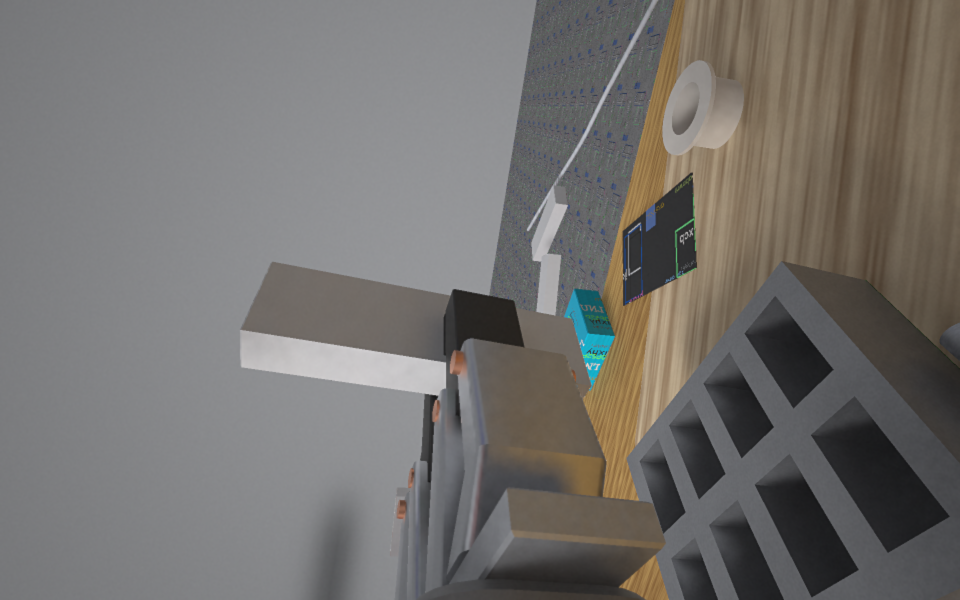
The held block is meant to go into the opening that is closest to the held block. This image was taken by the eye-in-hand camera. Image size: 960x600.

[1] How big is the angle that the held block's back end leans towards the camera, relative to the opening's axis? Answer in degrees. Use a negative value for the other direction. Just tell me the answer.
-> +2
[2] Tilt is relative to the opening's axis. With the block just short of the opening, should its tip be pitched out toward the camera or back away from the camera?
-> Out toward the camera
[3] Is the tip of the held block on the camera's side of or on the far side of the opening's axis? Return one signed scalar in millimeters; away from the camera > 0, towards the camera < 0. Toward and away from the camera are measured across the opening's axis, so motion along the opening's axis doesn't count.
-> -2.3
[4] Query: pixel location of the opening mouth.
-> (735, 402)
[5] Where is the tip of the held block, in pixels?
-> (573, 364)
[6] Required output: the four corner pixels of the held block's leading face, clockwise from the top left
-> (572, 320), (591, 385), (574, 412), (557, 347)
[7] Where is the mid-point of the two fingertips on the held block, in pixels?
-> (467, 338)
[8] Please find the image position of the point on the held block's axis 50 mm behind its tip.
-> (405, 336)
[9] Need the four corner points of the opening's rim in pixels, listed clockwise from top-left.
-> (729, 351), (774, 427), (741, 458), (703, 383)
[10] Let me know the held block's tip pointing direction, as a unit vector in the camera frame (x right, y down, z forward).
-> [0.96, 0.18, 0.22]
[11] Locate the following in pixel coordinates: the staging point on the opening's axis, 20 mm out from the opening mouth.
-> (679, 394)
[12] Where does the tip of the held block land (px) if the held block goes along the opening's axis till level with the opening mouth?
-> (741, 392)
